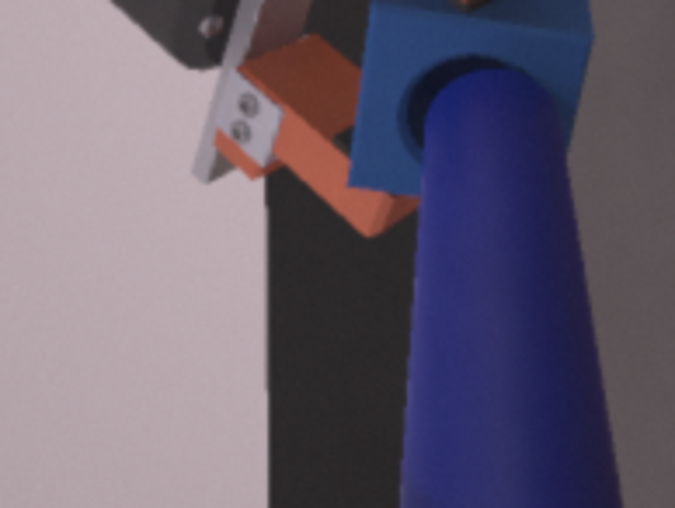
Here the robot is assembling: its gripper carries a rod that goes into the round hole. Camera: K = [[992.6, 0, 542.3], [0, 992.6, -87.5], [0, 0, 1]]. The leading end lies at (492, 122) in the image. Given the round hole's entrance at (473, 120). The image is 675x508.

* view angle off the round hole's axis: 32 degrees
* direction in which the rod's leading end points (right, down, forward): [-0.07, -0.35, 0.93]
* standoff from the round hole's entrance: 0.7 mm
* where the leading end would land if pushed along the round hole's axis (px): (492, 120)
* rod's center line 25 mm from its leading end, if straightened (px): (489, 205)
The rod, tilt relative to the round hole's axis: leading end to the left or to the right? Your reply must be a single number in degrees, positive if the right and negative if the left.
-3
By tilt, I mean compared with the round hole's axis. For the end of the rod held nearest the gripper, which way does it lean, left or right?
right
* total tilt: 3 degrees
